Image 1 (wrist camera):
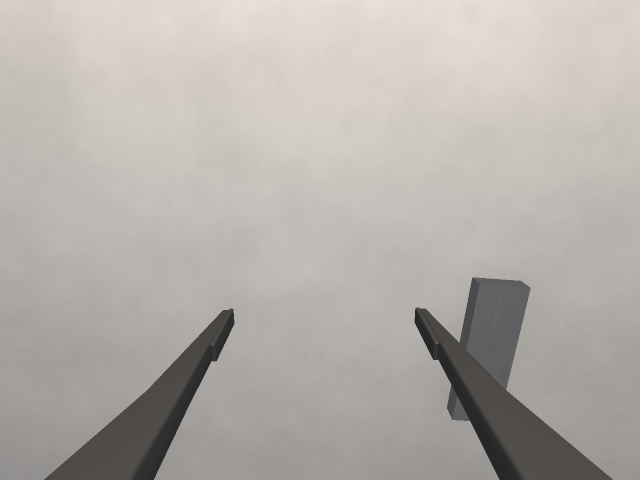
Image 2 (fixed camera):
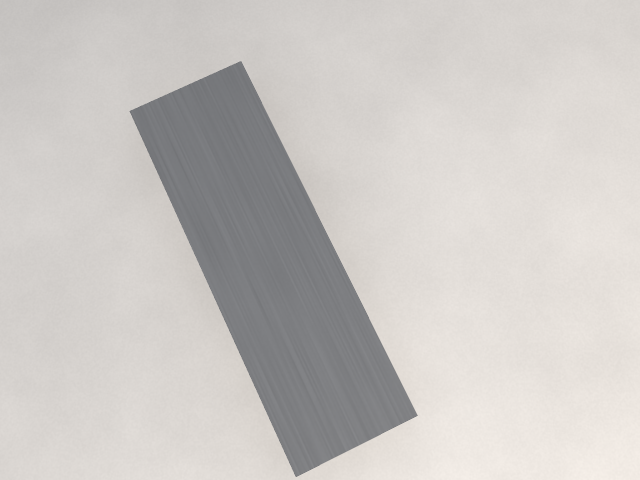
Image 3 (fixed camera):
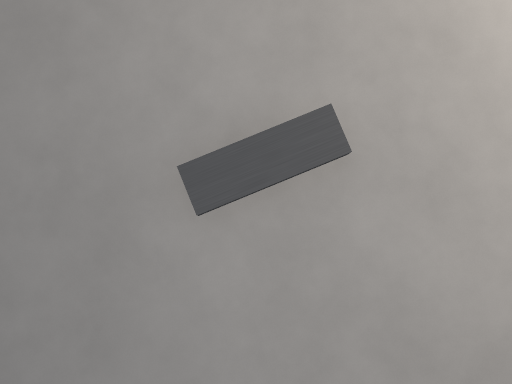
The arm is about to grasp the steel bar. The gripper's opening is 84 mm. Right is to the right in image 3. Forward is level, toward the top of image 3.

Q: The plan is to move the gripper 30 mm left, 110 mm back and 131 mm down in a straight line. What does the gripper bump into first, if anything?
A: The steel bar
